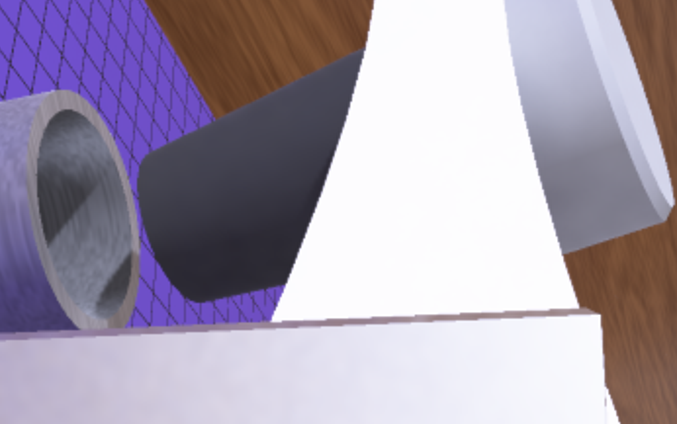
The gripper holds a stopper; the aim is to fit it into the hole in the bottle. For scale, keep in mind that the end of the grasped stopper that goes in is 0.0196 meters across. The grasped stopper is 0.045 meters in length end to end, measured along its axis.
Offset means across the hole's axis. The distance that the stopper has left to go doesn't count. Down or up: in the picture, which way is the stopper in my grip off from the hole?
down
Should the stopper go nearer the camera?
Yes
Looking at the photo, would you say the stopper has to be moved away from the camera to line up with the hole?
No
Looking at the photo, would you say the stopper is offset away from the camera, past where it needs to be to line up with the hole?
Yes
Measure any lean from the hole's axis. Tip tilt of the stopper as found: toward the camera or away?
As found, the tip is tilted 3.2° away from the camera.
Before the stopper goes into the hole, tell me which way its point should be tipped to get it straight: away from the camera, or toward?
Toward
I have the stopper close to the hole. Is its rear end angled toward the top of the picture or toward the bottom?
Top
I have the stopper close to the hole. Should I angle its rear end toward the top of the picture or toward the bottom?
Bottom
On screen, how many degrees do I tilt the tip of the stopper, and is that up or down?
8.1°, up
